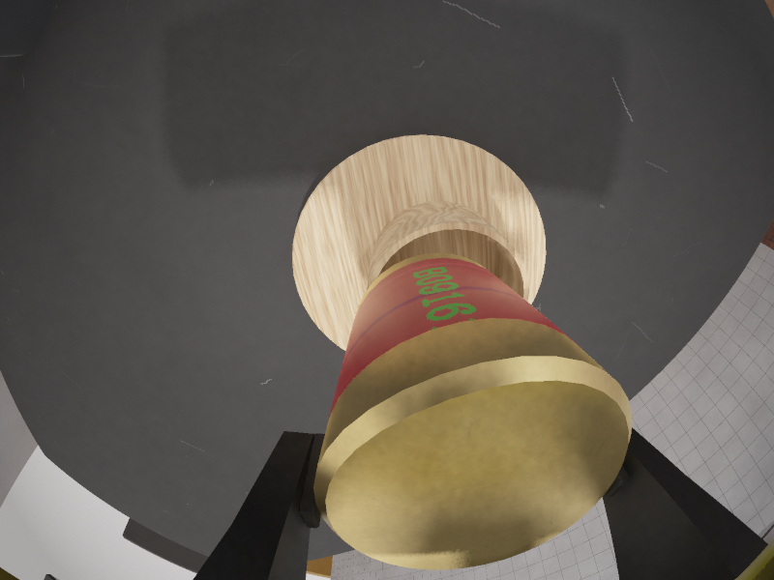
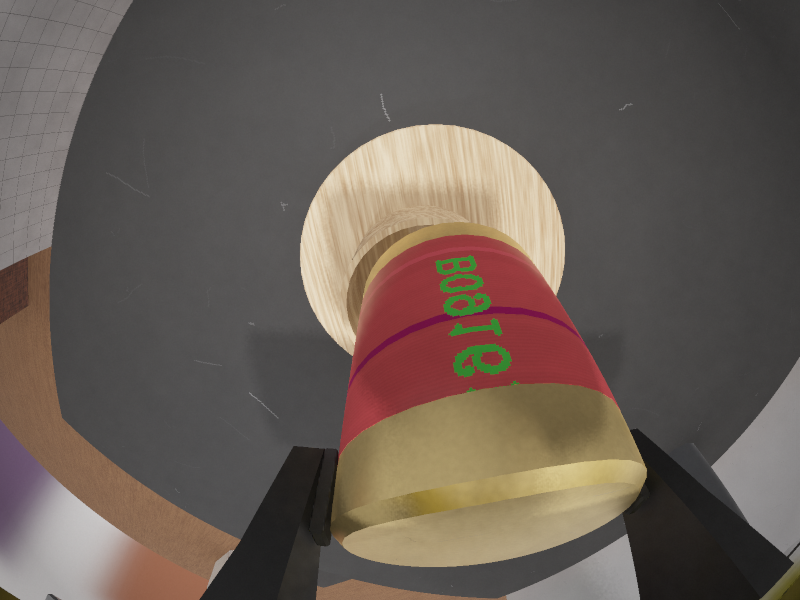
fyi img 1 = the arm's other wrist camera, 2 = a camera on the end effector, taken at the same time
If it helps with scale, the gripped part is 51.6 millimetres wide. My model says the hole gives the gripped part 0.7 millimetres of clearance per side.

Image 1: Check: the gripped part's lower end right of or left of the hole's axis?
Left

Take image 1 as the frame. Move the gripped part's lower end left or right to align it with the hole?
Right

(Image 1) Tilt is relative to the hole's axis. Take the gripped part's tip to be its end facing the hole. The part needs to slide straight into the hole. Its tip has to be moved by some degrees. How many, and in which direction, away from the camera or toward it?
11 degrees, toward the camera.

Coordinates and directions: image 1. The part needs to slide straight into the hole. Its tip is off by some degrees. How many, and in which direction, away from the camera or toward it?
11 degrees, away from the camera.

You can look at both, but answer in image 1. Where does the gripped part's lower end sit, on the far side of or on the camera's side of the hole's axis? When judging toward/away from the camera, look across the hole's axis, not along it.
Far side

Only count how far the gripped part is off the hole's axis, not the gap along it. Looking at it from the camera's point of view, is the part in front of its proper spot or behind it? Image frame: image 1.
behind

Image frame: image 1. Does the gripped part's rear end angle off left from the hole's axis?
No

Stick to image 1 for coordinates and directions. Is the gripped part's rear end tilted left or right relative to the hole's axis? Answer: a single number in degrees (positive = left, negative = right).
-4

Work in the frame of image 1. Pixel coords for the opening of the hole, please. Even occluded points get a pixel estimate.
(450, 304)

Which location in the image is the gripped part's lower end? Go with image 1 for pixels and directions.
(434, 331)

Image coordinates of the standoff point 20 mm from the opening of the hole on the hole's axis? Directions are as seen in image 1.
(461, 340)

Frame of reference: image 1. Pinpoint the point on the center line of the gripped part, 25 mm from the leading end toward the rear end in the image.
(447, 371)

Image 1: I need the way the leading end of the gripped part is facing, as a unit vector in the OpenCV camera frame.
[0.00, -0.29, 0.96]

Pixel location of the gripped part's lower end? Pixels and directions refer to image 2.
(452, 302)

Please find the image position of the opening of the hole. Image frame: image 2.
(429, 307)

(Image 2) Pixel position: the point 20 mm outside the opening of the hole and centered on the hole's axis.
(435, 339)

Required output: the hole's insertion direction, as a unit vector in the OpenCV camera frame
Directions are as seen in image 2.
[0.00, -0.40, 0.92]

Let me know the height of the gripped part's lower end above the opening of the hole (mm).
7.9

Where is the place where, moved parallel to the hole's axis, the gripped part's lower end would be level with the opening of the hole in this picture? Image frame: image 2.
(448, 292)

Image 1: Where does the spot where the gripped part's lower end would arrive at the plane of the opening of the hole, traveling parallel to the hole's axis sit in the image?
(431, 317)

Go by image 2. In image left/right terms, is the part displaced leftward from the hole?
No

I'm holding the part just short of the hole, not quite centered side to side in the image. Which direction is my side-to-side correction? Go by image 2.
Leftward.

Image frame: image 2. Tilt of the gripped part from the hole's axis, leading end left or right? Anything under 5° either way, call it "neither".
neither

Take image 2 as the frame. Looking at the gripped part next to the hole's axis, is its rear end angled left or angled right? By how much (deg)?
3° left

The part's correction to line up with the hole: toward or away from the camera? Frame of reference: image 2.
Away

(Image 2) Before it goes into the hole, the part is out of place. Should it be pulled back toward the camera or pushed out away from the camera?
Pushed out
